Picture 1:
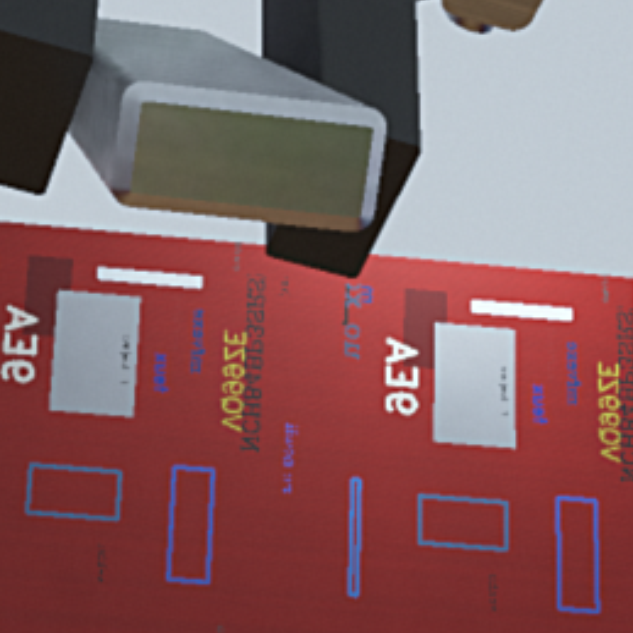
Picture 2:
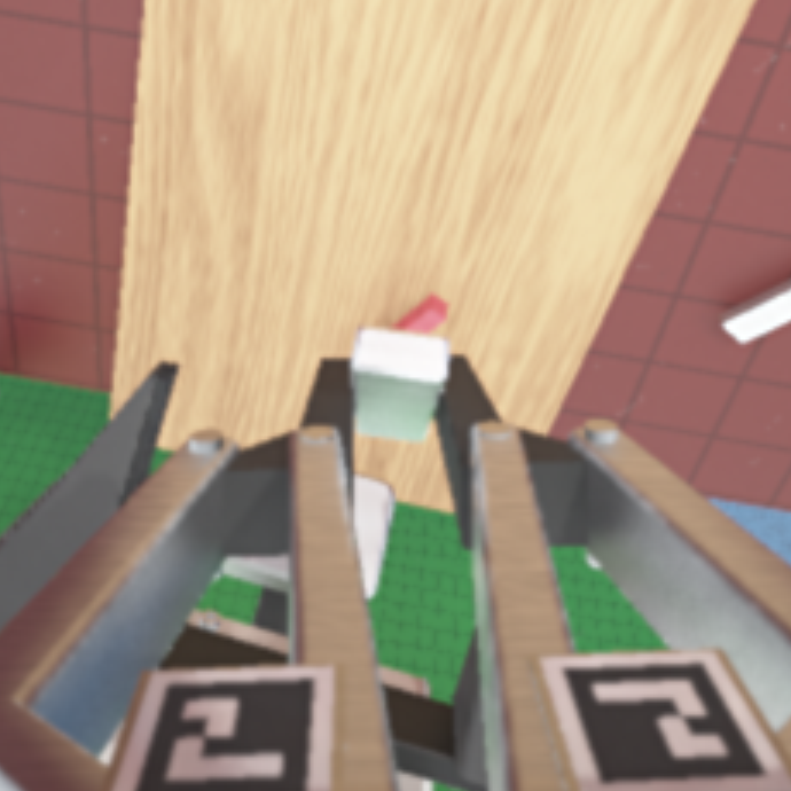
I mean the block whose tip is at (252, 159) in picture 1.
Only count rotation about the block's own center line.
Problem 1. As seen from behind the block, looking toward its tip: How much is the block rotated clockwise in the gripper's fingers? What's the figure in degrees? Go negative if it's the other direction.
8.7
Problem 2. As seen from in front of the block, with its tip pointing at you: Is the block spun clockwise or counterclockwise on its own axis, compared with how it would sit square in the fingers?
Counterclockwise
